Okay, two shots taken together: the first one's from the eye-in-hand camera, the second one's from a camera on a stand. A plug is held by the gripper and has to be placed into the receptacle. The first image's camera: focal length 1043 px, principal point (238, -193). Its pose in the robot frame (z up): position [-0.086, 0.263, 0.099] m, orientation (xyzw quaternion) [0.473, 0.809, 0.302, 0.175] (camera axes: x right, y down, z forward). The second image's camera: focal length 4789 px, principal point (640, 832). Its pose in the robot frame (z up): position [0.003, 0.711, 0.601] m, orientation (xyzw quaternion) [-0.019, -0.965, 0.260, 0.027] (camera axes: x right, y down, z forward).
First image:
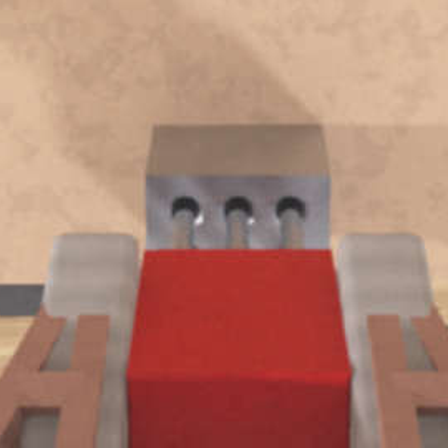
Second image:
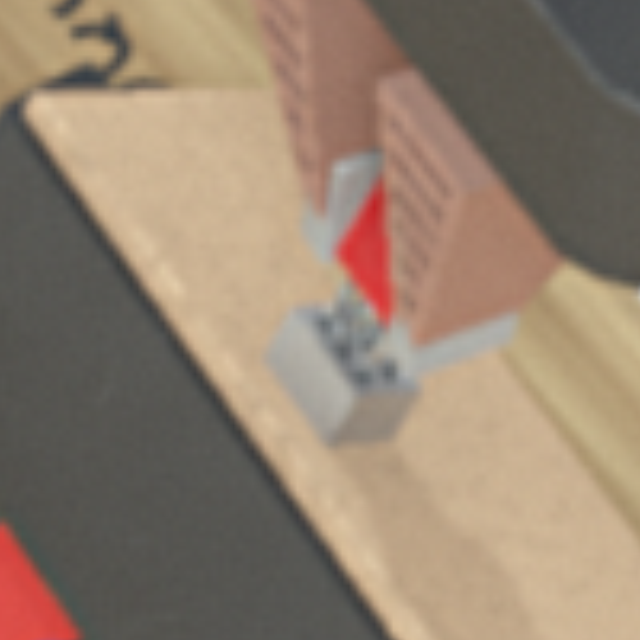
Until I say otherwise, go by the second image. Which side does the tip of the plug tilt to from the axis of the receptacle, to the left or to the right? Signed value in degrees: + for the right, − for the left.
-0.2

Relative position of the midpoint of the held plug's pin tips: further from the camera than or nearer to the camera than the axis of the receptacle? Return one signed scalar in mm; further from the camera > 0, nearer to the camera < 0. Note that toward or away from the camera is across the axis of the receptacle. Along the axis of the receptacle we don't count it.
0

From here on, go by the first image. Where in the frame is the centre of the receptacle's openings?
(237, 235)

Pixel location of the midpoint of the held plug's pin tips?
(237, 243)

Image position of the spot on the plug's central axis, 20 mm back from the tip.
(238, 395)

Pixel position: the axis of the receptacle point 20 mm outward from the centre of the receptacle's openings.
(238, 383)

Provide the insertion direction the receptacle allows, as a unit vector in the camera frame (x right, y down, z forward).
[0.00, -0.18, 0.98]

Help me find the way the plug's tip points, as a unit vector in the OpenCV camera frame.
[-0.01, -0.17, 0.98]

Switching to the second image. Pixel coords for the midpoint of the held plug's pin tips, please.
(362, 341)

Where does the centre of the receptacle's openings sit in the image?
(358, 348)

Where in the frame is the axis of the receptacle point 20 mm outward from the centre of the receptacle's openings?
(420, 244)

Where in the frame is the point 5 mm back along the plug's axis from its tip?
(378, 315)

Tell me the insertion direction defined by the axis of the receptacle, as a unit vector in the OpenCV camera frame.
[-0.47, 0.66, 0.59]

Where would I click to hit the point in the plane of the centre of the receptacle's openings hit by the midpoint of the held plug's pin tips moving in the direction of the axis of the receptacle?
(358, 348)

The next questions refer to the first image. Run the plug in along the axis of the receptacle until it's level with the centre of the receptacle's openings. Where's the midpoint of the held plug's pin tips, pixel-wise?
(237, 235)

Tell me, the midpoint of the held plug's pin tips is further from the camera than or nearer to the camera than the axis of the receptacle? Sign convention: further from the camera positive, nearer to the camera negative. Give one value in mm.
0
